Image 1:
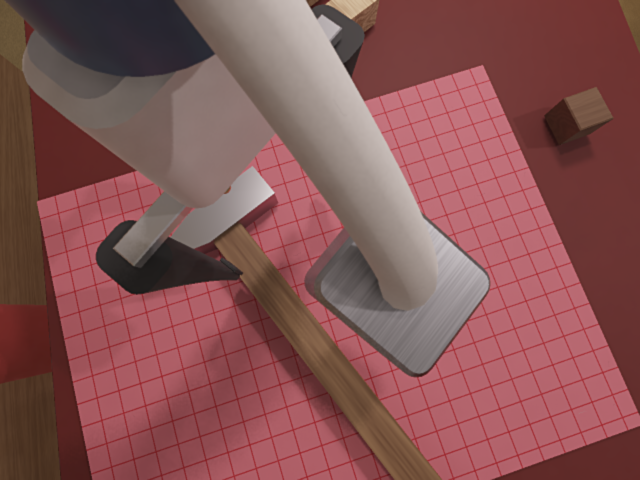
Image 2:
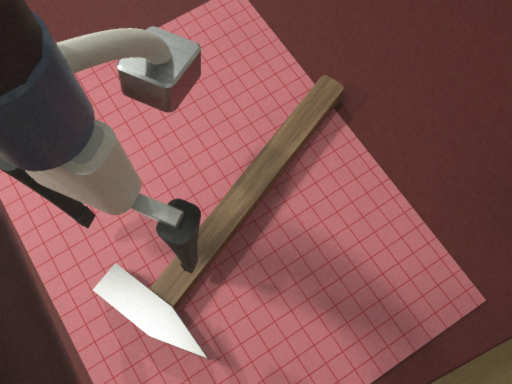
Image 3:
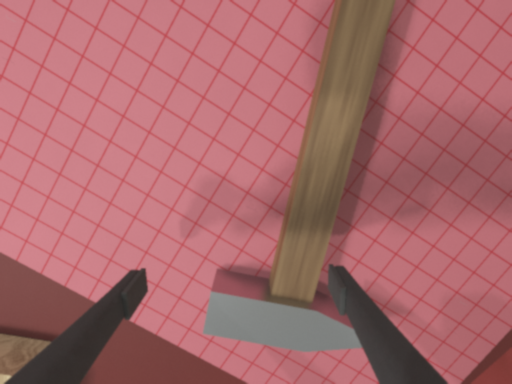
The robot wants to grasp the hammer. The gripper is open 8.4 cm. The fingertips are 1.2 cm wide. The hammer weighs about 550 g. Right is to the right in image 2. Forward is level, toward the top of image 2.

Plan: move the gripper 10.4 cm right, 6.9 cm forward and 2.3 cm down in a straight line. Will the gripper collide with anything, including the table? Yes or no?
No
